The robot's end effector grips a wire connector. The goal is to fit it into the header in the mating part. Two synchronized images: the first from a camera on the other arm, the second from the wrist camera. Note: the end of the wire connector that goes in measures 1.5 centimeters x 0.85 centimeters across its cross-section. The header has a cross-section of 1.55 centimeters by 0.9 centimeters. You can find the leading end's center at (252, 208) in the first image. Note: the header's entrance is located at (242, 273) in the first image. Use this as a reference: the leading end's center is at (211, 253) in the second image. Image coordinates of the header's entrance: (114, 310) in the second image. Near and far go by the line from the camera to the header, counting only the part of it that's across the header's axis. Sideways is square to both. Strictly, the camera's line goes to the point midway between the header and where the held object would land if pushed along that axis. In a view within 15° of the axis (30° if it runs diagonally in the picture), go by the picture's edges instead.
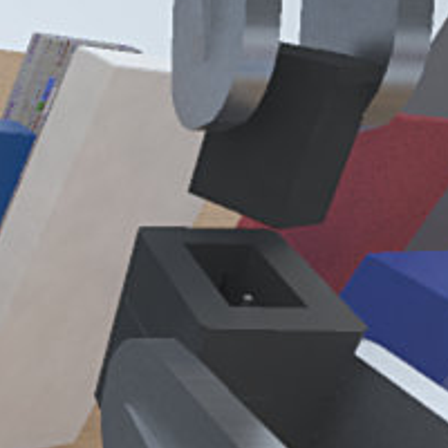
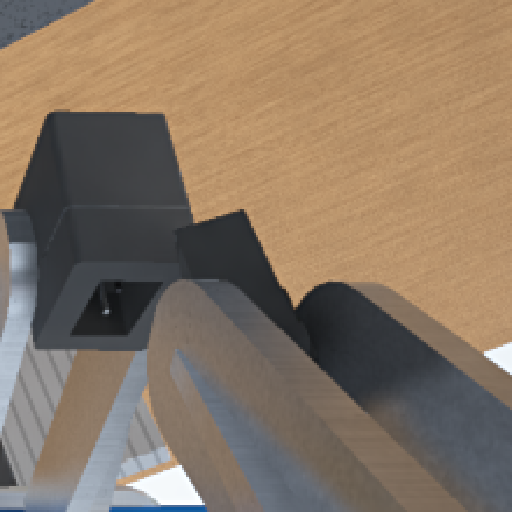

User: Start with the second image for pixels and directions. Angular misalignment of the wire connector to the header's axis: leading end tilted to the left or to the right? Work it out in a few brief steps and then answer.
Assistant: Leading end at (211, 253)
10 mm back along its center line: (238, 314)
If it were straight, that would be at (230, 319)
The difference has a component of 8.1 px to the right
At about 8.8 px/mm, that's 8.1 / 8.8 = 0.9 mm
Its rear end leans asin(0.9 / 10) = 5° that way, so its leading end points to the left
Answer: left

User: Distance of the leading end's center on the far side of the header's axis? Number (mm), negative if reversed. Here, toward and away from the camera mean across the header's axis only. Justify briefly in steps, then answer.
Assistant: The second image: leading end at (211, 253), header at (114, 310)
The first image: leading end at (252, 208), header at (242, 273)
Let g be the gap along the axis, d the offset away from the second image's camera, and s the offset to the right in the second image
s ≈ 14.0 mm
In the second image it looks -4.9 mm out along the axis: 0.87 g + 0.49 d - 0.03 s = -4.9
In the first image it looks -1.5 mm across the axis (right is positive): 0.83 d + 0.55 s = -1.5
Solving: g = 1.1 mm, d = -11.1 mm
Answer: -11.1

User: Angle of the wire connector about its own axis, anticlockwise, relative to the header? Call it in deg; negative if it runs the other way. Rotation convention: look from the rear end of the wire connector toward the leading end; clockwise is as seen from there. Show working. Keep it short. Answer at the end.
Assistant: Across its leading end, its midline runs from (178, 263) to (246, 243)
Matched to the header, that would run from (180, 254) to (243, 252)
So it's rolled about 25° anticlockwise
Answer: +25

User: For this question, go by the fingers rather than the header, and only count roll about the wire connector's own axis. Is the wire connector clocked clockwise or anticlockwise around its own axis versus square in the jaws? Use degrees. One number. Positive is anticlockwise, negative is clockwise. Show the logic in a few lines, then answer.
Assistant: Across its leading end, its midline runs from (178, 263) to (246, 243)
Square in the fingers, that would run from (180, 254) to (243, 252)
So it's rolled about 25° anticlockwise
Answer: +25

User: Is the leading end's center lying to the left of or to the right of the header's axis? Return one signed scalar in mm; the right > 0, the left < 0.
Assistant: +14.0

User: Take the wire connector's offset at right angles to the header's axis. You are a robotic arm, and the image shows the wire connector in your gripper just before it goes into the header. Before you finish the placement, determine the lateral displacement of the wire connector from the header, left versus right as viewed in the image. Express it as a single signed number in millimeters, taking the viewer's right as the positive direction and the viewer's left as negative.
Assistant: +14.0 mm

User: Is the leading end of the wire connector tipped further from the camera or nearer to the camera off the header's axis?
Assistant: further

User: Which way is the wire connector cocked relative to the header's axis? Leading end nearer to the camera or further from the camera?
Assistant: further
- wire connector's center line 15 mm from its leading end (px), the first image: (290, 94)
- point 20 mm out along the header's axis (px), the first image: (300, 109)
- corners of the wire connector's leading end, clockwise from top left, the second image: (172, 228), (243, 207), (248, 275), (183, 294)
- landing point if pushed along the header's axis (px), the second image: (210, 246)
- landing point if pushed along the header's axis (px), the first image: (250, 215)

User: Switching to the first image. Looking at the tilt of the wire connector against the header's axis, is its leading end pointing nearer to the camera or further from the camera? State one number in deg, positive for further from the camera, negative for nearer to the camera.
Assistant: -7

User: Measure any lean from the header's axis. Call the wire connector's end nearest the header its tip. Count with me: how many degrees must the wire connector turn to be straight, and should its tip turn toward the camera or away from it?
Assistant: 7 degrees, away from the camera.
